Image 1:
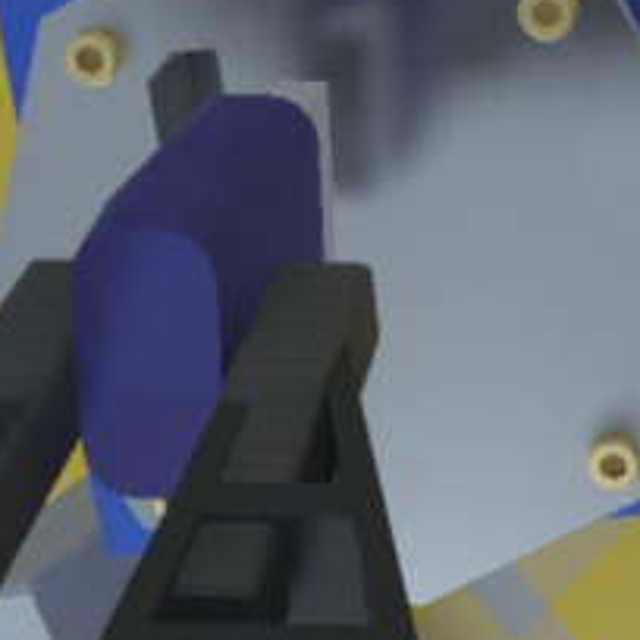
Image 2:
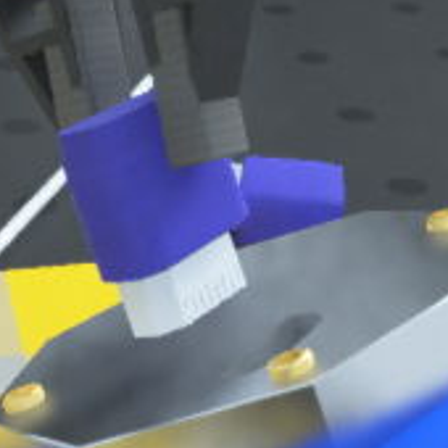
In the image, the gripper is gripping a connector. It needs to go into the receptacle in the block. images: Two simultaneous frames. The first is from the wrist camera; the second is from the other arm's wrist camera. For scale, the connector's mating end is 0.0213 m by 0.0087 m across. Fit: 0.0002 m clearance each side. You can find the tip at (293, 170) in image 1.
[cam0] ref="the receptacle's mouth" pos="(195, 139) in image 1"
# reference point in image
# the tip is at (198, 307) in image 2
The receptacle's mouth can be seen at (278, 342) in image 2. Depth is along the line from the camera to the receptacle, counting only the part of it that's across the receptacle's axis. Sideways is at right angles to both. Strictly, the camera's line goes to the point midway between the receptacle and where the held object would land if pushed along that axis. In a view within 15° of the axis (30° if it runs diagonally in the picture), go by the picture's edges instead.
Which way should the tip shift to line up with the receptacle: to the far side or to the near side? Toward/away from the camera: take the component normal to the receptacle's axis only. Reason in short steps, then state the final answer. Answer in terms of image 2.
Image 2: tip at (198, 307), receptacle at (278, 342)
Image 1: tip at (293, 170), receptacle at (195, 139)
Let g be the gap along the axis, d the offset away from image 2's camera, and s the offset to the right in image 2
s ≈ -10.0 mm
In image 2 it looks 9.5 mm out along the axis: 0.96 g + 0.29 d + 0.01 s = 9.5
In image 1 it looks 10.3 mm across the axis (right is positive): 1.0 d - 0.02 s = 10.3
Solving: g = 6.9 mm, d = 10.1 mm
Answer: Near side

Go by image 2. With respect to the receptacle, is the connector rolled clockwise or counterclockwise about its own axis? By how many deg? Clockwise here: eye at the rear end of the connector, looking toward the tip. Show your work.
Across its tip, its midline runs from (154, 337) to (239, 279)
Matched to the receptacle, that would run from (161, 336) to (233, 280)
So it's rolled about 7° clockwise
Answer: 7° clockwise

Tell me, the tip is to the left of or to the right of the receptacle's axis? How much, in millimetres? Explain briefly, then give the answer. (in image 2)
Tip at (198, 307), receptacle at (278, 342)
Gap along the axis ≈ 6.8 mm
Pushed straight in, it lands at (212, 347)
Its miss has a component of 64.4 px left
Scale that way ≈ 6.44 px/mm
Offset = 64.4 / 6.44 = 10.0 mm
Answer: 10.0 mm left

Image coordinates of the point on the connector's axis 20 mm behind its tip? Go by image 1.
(218, 272)

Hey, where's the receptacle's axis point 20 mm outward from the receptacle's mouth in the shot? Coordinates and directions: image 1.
(108, 231)

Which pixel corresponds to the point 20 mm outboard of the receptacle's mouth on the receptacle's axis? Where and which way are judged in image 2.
(237, 220)

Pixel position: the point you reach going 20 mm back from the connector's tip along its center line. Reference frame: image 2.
(157, 189)

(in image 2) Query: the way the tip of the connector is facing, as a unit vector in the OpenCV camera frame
[0.32, 0.95, 0.06]

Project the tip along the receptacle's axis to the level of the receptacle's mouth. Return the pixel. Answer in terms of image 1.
(315, 141)
